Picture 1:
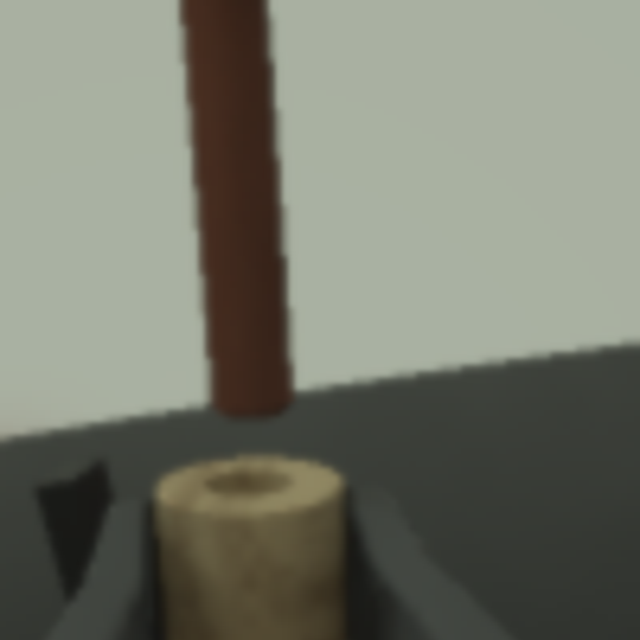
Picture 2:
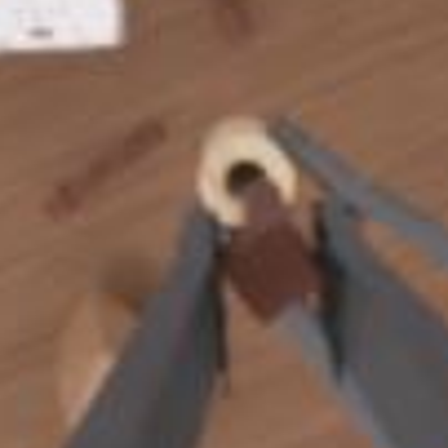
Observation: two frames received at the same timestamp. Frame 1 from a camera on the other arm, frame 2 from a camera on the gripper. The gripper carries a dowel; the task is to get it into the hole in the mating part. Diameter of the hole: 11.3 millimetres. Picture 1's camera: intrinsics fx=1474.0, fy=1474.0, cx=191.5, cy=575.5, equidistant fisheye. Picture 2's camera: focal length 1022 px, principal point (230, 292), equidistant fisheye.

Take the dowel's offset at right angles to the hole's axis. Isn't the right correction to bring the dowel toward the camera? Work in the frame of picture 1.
No
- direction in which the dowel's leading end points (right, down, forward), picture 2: [0.01, -0.26, 0.96]
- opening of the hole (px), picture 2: (245, 181)
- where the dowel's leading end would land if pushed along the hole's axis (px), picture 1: (256, 493)
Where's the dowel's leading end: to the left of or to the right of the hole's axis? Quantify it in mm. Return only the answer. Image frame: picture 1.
right, 0.9 mm
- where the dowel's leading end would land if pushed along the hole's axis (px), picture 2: (261, 191)
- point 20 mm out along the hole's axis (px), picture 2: (247, 193)
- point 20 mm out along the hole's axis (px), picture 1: (242, 324)
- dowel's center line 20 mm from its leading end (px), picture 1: (241, 246)
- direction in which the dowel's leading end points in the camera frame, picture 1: [0.08, 0.93, 0.35]
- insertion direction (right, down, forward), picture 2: [0.00, -0.24, 0.97]
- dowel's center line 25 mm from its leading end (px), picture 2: (264, 217)
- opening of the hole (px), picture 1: (249, 482)
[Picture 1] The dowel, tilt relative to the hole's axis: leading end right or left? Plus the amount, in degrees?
right, 1°
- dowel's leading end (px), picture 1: (253, 412)
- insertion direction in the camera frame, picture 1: [0.05, 0.94, 0.34]
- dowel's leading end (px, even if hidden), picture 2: (262, 197)
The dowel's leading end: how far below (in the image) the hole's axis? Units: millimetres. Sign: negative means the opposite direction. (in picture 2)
2.5
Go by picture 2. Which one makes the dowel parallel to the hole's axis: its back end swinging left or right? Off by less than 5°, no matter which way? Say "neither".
neither
